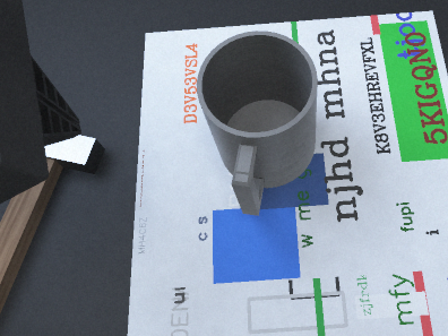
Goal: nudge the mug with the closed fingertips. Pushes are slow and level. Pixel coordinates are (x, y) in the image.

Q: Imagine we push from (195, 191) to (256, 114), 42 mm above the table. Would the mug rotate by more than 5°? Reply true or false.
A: true

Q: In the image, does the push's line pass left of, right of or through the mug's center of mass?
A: Left of it

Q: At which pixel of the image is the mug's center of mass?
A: (261, 126)

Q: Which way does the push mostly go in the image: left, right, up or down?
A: up
